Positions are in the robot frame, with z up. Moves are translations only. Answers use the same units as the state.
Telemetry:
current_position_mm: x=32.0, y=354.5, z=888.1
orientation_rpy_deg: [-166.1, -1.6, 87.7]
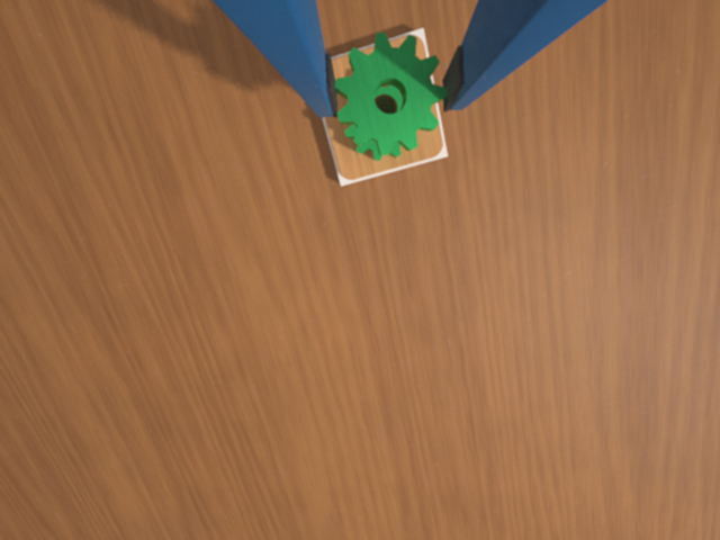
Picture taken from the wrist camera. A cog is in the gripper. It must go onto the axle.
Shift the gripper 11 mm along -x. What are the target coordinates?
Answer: x=21.0, y=354.5, z=888.1
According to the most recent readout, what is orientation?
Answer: [-166.1, -1.6, 87.7]
